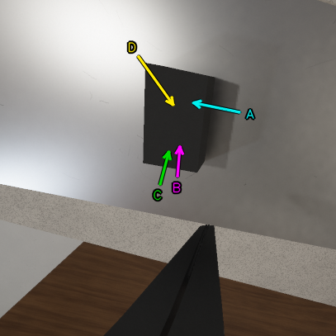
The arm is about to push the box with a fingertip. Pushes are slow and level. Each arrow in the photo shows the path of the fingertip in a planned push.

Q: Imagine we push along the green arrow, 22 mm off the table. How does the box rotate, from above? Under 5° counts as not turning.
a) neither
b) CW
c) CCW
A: a

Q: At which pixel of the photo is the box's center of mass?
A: (179, 119)

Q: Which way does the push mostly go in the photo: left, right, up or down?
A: up

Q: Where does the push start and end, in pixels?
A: From (160, 184) to (168, 151)
